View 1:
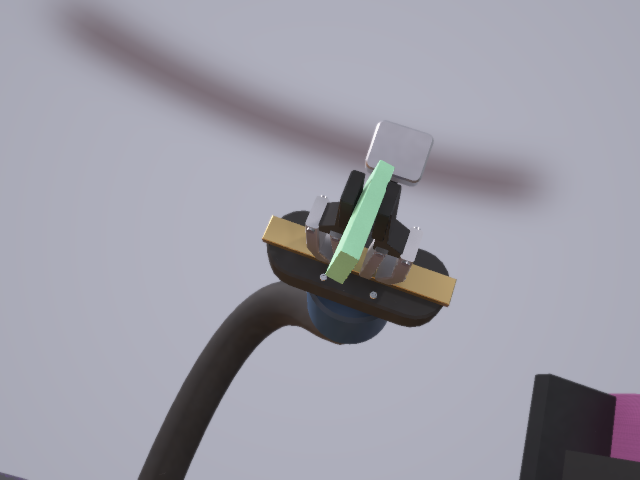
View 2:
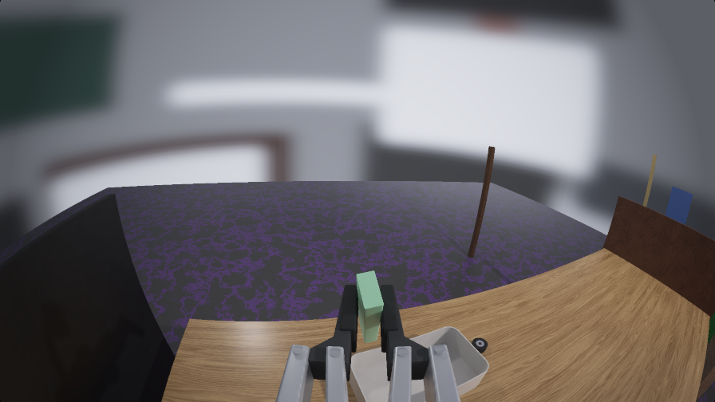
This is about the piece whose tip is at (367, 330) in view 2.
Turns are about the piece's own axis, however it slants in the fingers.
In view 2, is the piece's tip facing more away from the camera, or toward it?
Away
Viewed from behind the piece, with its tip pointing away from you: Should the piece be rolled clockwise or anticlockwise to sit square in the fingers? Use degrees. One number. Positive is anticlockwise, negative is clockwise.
-13
